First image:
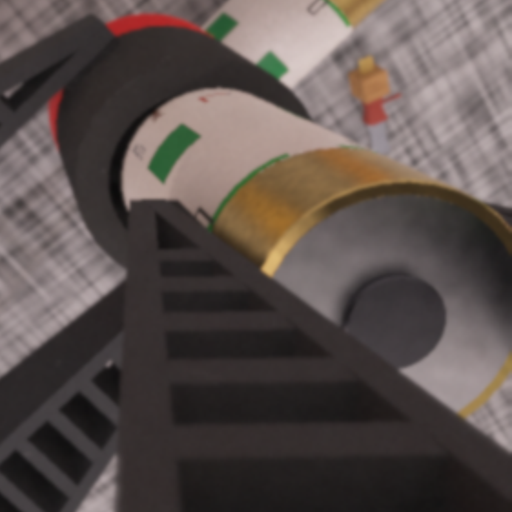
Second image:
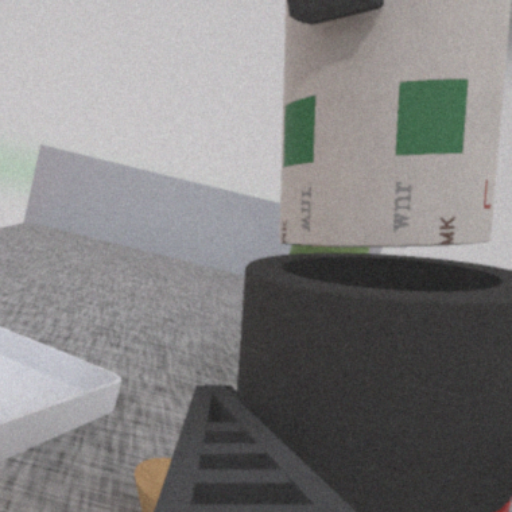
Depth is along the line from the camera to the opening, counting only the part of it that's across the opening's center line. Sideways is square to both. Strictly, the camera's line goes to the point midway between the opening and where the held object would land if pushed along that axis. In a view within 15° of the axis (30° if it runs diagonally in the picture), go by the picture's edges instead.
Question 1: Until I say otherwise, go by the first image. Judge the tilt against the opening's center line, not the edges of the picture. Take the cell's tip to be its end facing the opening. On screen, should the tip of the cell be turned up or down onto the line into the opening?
up
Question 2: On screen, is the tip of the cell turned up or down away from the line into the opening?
down
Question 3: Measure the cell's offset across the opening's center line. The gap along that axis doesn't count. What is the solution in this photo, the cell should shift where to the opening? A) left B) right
A
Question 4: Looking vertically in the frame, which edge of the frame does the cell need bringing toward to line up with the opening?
The bottom edge
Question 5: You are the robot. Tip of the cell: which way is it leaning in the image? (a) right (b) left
b
